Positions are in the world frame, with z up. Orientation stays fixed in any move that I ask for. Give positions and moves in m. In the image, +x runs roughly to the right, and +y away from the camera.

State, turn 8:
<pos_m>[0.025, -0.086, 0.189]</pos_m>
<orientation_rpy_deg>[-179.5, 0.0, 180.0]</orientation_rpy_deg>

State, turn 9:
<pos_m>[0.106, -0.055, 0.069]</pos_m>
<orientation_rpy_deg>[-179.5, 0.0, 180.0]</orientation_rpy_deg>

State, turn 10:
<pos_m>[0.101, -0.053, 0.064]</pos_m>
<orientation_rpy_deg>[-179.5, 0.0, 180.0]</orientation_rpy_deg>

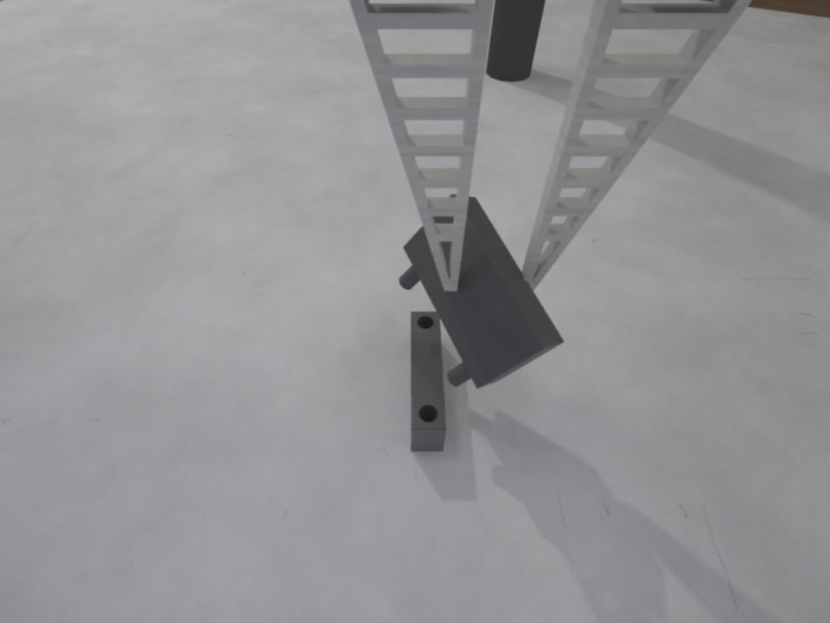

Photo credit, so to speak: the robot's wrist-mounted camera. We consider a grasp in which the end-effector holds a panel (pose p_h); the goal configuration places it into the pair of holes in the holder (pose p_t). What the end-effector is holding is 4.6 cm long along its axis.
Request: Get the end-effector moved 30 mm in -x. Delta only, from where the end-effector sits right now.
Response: [-0.030, 0.000, 0.000]
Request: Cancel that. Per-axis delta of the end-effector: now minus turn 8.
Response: [0.076, 0.033, -0.125]
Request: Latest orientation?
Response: [-179.5, 0.0, 180.0]
